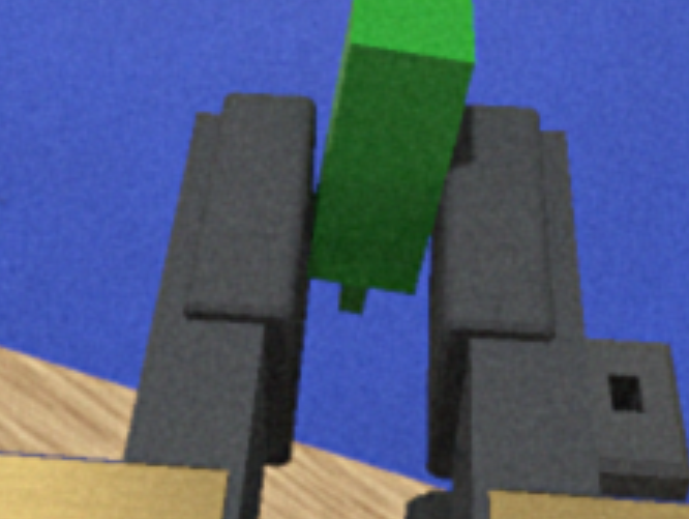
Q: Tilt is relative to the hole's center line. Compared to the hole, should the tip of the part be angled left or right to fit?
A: Right.
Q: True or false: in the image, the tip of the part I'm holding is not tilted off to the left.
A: False
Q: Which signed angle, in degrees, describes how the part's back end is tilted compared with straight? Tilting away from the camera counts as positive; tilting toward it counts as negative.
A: +5°
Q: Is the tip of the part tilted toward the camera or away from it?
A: toward
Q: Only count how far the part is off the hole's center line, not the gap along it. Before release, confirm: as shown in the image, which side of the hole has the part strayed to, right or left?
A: Left
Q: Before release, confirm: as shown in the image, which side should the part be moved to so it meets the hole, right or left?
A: Right
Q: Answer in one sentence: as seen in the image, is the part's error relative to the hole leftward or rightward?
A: Its error is leftward.
